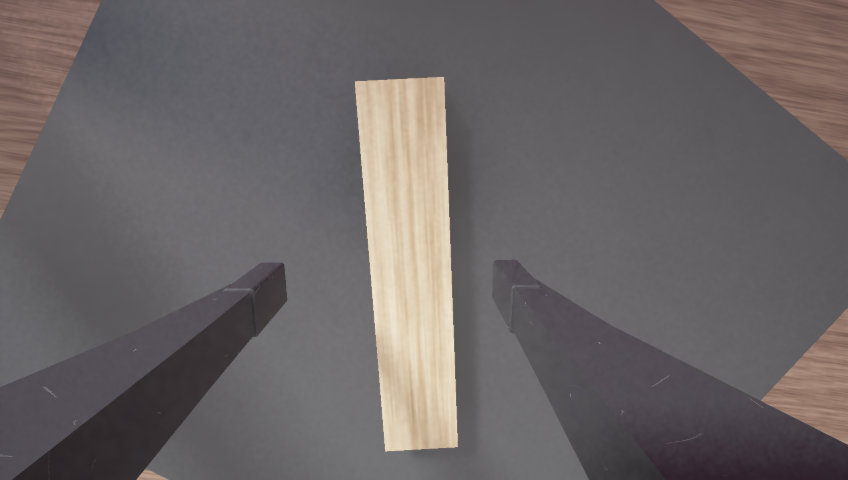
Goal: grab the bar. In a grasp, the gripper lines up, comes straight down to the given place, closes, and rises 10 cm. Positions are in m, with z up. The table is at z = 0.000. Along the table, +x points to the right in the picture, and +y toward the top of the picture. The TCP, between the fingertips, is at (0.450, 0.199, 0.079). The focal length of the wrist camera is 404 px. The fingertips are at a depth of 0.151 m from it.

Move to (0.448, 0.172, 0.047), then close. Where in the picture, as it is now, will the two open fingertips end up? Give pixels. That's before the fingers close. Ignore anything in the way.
(307, 315) and (473, 312)

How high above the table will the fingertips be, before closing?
0.047 m

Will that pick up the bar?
No.
